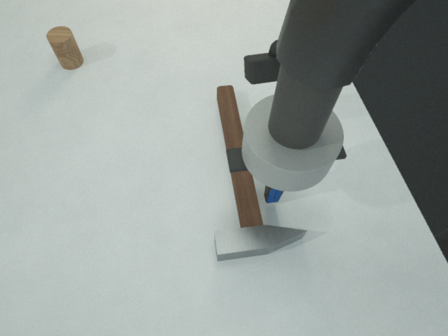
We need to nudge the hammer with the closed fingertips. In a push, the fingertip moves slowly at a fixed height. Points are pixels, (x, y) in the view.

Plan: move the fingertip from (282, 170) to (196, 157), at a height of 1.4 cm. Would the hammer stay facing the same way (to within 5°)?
No.
